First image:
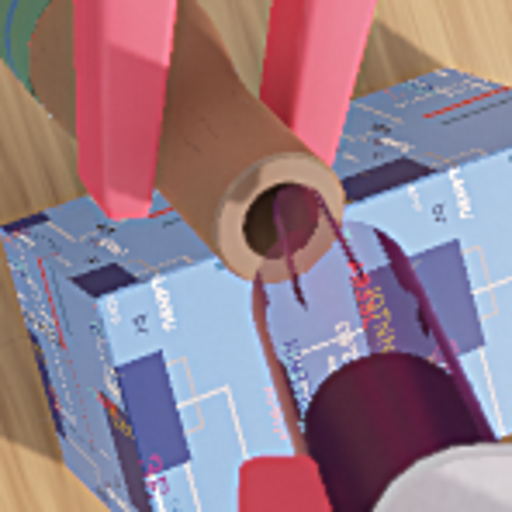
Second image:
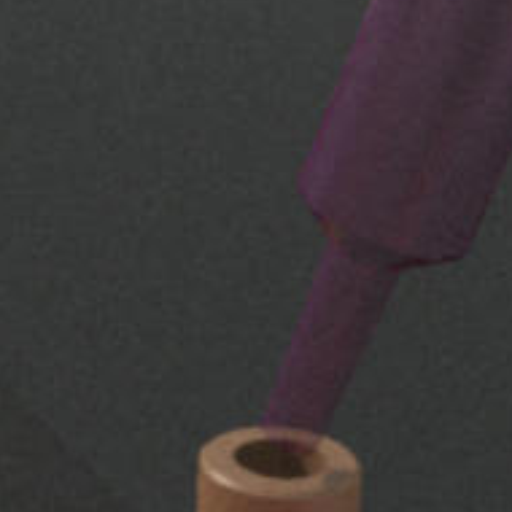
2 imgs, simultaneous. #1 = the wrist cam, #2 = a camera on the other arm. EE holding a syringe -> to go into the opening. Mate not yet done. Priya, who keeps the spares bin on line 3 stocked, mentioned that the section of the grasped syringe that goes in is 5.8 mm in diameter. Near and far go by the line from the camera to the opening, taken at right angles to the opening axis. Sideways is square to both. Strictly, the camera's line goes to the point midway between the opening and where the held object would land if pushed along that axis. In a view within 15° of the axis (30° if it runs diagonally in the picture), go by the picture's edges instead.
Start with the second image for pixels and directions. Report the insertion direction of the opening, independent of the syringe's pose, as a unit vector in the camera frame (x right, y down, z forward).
[0.00, 0.97, 0.23]
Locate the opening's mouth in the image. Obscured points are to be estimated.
(280, 458)
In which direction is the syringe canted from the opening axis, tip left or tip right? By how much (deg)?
Left, 18°
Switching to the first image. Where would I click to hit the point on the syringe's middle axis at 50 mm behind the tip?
(406, 478)
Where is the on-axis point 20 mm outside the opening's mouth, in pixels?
(385, 328)
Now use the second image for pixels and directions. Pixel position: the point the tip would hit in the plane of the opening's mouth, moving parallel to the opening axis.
(286, 472)
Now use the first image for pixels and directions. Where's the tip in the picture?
(298, 208)
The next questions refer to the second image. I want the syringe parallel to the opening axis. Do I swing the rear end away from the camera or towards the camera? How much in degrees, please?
0°
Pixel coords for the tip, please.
(288, 438)
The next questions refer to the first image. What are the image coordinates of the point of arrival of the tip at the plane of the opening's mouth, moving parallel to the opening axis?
(284, 193)
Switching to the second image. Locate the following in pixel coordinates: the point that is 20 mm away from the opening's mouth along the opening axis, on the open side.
(291, 222)
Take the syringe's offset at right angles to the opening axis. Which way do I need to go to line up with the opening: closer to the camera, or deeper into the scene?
Deeper into the scene.
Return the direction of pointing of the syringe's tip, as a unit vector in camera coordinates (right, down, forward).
[-0.31, 0.91, 0.28]
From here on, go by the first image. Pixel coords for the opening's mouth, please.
(281, 220)
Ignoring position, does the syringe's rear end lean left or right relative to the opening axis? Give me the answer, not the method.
Left
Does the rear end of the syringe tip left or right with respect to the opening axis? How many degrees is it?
Left, 9°
